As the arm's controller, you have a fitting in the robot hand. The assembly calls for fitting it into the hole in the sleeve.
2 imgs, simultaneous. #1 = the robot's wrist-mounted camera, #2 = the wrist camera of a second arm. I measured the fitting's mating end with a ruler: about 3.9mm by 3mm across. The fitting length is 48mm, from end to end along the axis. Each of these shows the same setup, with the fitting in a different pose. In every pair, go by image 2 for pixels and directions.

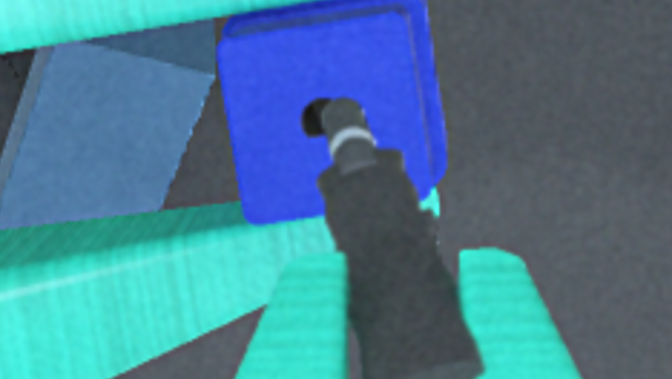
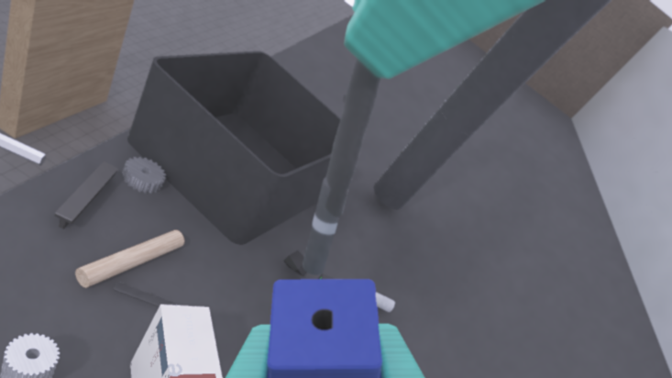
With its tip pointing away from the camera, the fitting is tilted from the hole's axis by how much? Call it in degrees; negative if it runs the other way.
-8

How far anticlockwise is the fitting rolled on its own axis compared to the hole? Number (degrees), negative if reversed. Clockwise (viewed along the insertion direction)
10

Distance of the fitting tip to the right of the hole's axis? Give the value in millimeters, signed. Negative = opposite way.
-2

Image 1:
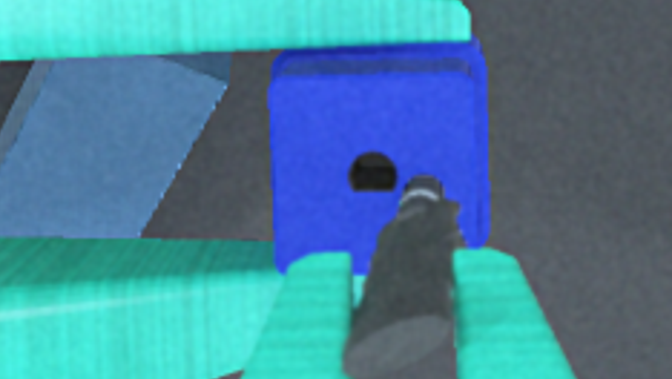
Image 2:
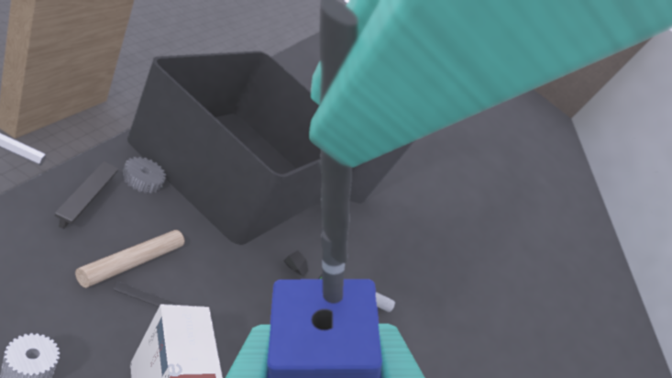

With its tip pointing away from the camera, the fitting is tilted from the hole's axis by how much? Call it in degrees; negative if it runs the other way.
1

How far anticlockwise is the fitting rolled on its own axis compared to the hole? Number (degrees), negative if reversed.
24

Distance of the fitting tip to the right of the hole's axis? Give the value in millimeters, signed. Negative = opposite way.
2

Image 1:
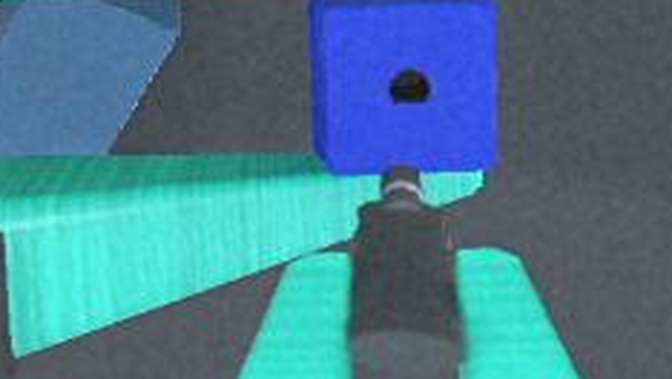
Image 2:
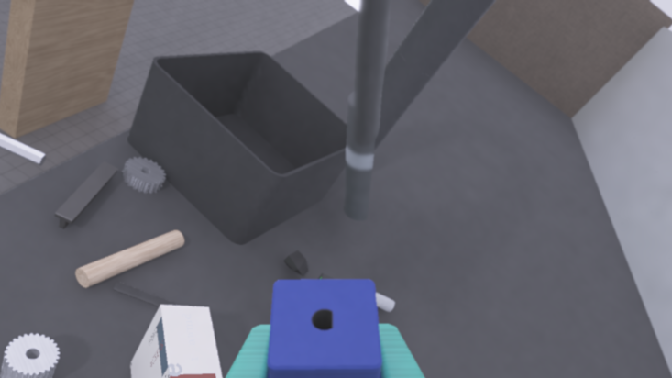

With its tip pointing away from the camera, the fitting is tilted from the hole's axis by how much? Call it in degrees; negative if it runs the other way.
3

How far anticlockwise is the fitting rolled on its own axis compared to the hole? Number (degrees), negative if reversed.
-7

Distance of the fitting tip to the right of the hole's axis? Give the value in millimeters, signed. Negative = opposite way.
5

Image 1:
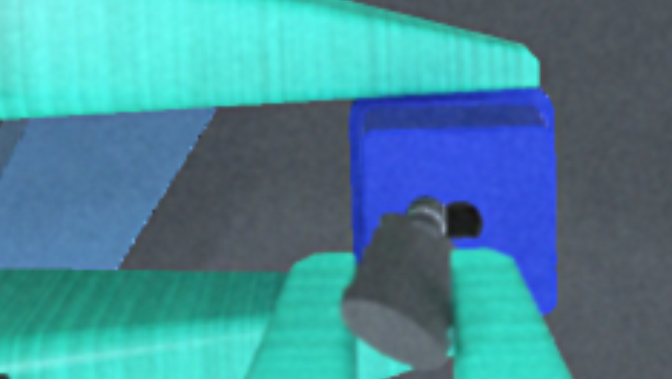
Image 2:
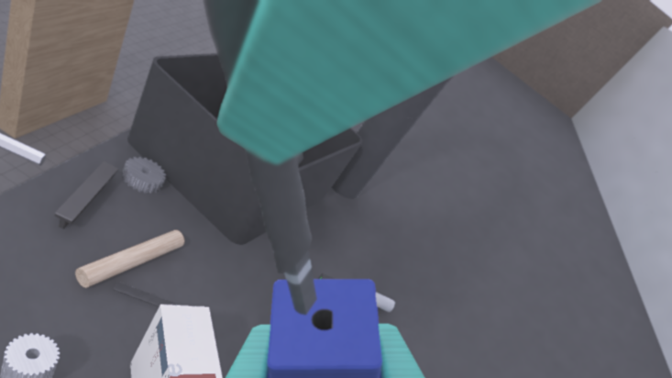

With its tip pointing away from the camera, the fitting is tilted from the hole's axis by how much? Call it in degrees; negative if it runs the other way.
3

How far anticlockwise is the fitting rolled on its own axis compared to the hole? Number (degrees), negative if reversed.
-31

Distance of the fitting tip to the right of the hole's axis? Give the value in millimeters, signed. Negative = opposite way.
-3

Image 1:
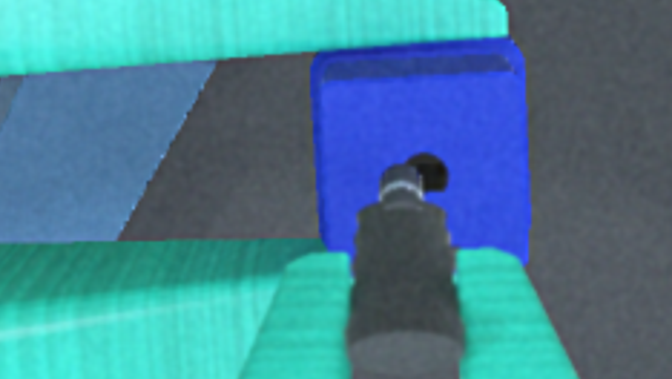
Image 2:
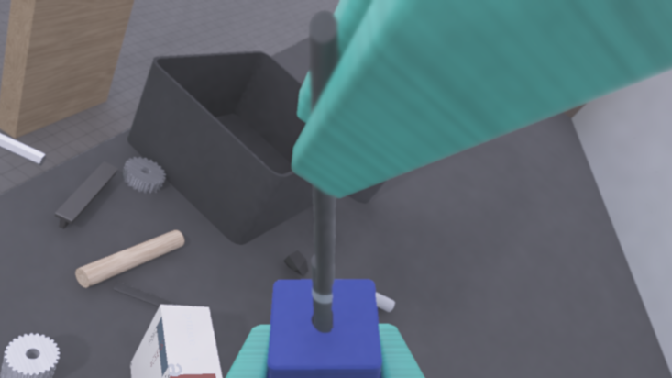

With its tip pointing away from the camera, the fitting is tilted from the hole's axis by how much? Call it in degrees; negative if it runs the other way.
0

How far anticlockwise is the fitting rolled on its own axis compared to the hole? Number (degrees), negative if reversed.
-2

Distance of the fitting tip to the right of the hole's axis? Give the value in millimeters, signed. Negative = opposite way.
0

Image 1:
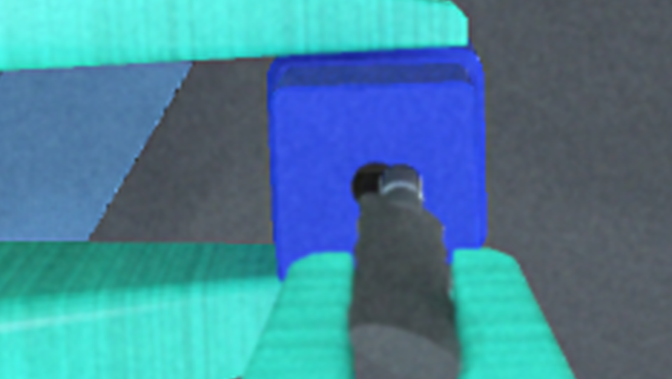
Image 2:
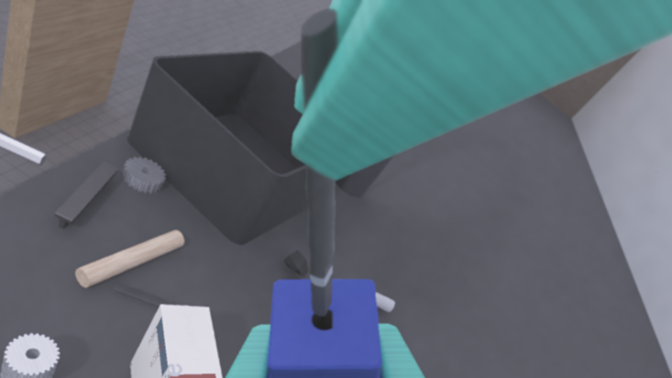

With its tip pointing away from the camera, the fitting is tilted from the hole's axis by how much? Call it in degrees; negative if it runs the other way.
0

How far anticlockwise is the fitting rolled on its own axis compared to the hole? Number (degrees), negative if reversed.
-23

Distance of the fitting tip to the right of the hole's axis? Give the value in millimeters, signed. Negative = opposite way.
0
